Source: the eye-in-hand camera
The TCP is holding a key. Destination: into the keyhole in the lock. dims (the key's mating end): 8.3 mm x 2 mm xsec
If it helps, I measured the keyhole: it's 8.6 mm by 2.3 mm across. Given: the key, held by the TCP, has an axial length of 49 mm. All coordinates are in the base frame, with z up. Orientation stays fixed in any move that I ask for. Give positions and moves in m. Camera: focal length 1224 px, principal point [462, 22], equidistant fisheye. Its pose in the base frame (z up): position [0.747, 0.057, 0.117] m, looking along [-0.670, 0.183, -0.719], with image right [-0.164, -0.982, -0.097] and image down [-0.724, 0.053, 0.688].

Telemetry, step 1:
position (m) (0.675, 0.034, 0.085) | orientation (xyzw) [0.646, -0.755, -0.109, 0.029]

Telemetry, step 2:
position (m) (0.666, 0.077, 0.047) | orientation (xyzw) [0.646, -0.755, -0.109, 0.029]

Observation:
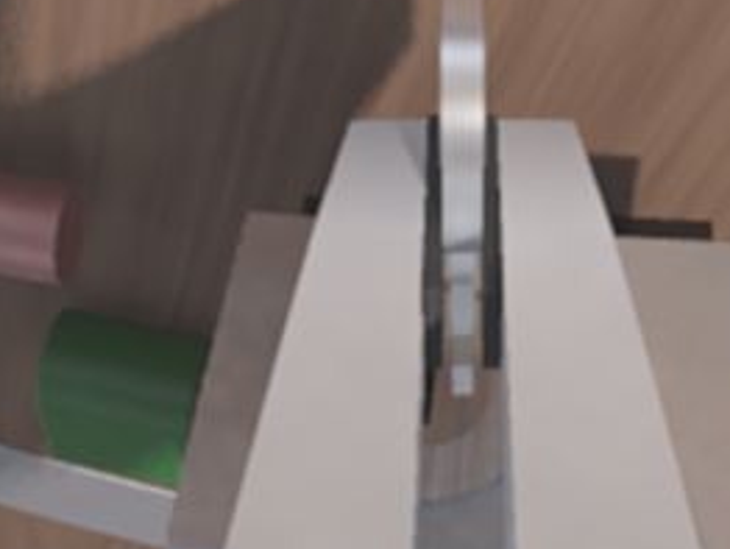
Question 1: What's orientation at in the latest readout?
[0.646, -0.755, -0.109, 0.029]
